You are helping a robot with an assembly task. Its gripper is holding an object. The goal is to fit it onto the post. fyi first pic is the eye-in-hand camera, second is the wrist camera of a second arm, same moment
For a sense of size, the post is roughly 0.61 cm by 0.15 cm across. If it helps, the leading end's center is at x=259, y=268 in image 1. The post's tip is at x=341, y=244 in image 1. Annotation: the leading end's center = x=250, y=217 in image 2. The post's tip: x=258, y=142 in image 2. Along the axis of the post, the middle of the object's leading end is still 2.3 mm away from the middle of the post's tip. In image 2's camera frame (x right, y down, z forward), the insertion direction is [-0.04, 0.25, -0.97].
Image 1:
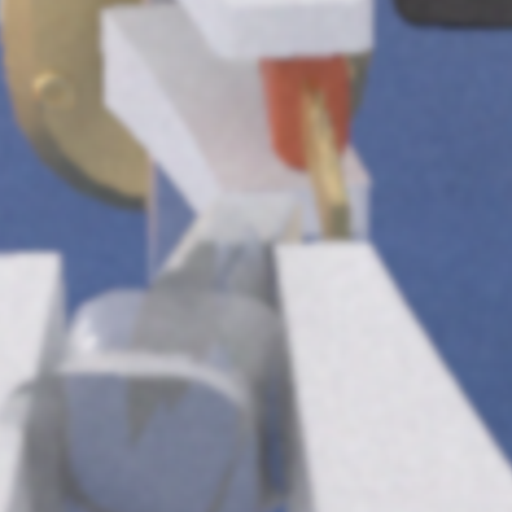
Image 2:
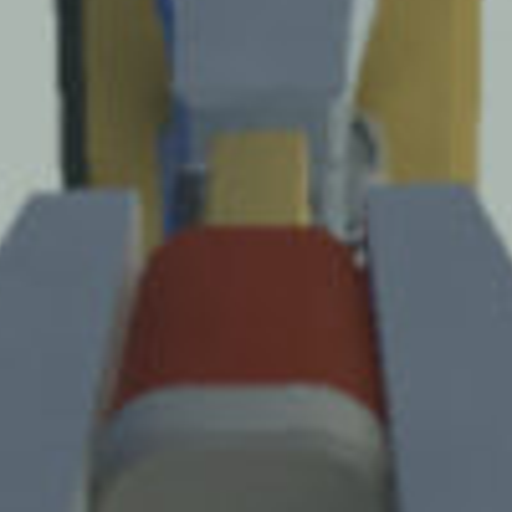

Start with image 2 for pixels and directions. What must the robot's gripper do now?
Swing the object's back end 7 degrees left and 11 degrees toward the top of the picture, pivoting on its leading end. Move the object 1 mm right and 6 mm toward the top of the picture. Then guide it straight on.

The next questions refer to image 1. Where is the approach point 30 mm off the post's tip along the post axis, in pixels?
x=387, y=446

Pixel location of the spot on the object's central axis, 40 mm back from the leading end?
x=133, y=492

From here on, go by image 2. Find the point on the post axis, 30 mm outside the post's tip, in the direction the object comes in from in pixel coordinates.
x=262, y=53

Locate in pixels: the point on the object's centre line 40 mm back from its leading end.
x=310, y=179

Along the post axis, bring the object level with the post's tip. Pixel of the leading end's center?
x=249, y=227

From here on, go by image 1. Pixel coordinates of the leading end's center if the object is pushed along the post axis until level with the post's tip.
x=258, y=255
